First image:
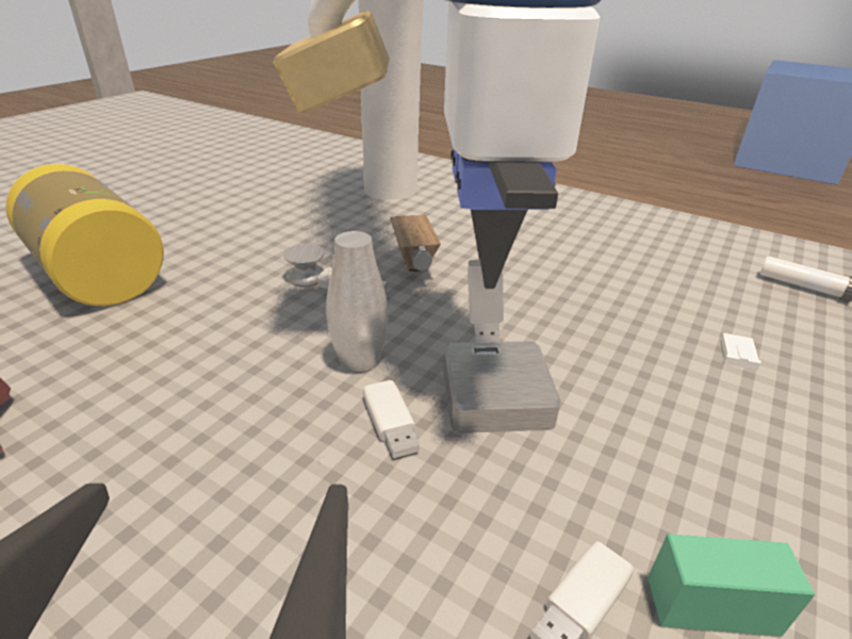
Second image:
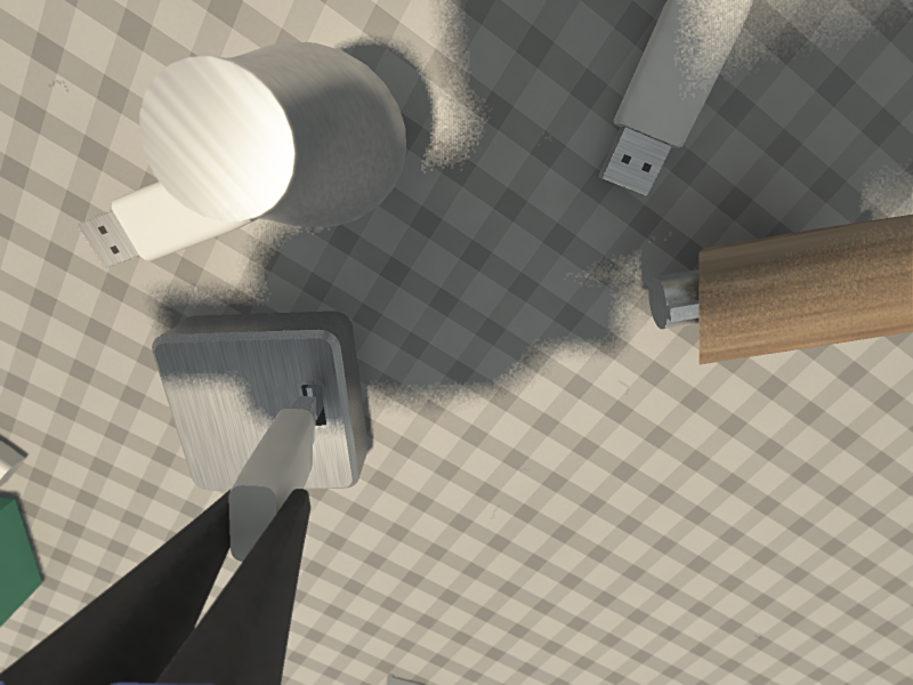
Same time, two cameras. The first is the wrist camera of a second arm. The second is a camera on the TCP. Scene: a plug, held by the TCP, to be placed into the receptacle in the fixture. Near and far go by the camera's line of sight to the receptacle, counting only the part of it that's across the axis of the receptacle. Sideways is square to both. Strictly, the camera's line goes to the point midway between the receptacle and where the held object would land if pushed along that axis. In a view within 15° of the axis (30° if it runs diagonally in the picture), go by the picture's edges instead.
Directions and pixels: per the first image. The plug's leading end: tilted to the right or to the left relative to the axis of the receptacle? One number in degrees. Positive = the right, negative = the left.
7
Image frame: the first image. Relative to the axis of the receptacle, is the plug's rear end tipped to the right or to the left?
Left
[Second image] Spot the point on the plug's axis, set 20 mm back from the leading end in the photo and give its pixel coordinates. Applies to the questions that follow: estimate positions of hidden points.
x=286, y=458
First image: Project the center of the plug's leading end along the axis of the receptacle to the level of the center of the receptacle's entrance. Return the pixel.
x=486, y=350
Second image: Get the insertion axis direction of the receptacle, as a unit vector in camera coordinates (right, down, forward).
[0.02, -0.39, 0.92]
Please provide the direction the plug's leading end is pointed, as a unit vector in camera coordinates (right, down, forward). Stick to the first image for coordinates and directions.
[0.08, 0.87, 0.49]
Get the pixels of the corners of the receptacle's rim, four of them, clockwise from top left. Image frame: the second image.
x=301, y=384, x=320, y=384, x=327, y=425, x=308, y=425
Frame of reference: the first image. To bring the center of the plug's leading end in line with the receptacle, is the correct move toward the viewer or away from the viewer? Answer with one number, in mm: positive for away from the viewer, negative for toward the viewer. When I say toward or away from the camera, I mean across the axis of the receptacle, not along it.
0.1
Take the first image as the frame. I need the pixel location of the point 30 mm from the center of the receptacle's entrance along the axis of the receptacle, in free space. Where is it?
x=491, y=300
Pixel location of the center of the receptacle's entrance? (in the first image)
x=486, y=350
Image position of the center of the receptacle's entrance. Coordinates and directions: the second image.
x=314, y=405
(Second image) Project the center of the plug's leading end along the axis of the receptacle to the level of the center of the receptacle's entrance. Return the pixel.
x=314, y=405
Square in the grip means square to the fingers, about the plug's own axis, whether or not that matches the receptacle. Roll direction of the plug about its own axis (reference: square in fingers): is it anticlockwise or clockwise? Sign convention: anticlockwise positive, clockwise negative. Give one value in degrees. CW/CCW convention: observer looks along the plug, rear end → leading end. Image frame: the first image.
-6
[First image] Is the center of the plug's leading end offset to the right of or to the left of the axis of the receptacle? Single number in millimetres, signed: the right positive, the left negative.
0.0
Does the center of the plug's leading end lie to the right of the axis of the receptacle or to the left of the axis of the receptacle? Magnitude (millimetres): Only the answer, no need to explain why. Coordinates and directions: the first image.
0.0 mm
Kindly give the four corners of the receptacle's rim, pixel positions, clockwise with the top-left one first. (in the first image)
x=473, y=347, x=497, y=347, x=499, y=353, x=474, y=353
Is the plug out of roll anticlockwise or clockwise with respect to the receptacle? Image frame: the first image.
Clockwise
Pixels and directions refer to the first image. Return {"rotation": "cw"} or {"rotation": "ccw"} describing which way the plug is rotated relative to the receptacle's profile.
{"rotation": "cw"}
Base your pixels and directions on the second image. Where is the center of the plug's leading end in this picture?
x=306, y=417
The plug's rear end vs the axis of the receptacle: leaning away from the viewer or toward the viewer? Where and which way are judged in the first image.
Away
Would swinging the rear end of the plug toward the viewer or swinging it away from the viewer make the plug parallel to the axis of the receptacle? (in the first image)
Toward
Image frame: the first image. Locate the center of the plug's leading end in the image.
x=487, y=340
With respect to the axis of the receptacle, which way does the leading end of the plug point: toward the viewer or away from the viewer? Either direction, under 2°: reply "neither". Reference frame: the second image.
Away
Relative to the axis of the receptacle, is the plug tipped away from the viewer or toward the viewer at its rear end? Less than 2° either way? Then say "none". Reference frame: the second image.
Toward
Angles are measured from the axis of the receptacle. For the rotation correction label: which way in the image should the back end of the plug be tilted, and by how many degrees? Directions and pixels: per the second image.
Left, 2°
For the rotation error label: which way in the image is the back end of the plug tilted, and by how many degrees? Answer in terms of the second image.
Right, 2°
